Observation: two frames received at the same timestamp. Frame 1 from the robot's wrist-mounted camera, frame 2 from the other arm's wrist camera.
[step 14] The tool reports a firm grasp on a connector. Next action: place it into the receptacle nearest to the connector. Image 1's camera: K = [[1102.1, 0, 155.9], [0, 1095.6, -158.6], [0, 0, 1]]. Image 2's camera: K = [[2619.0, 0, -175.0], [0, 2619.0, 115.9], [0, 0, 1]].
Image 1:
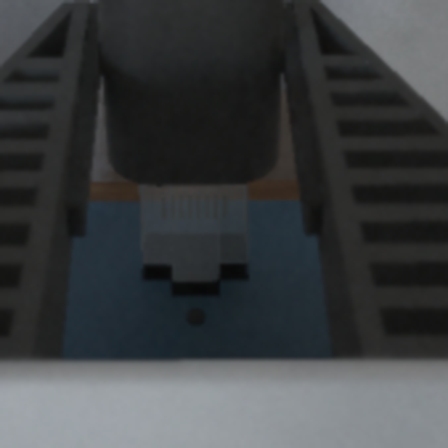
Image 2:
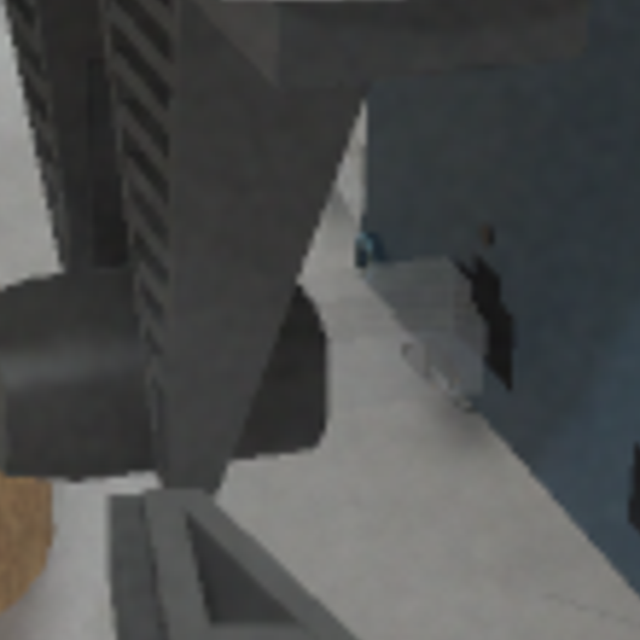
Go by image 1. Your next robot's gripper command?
It's lined up and straight, so slide it straight in.
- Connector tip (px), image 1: [194, 242]
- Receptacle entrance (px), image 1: [195, 256]
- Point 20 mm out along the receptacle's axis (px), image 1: [193, 121]
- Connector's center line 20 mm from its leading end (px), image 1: [192, 106]
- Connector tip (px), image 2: [458, 325]
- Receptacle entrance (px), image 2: [483, 323]
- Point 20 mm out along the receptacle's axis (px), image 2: [261, 352]
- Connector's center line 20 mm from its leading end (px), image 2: [236, 354]
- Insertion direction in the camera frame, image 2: [0.98, -0.11, 0.16]
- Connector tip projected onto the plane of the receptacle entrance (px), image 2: [483, 322]
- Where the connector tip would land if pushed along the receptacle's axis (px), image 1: [195, 257]
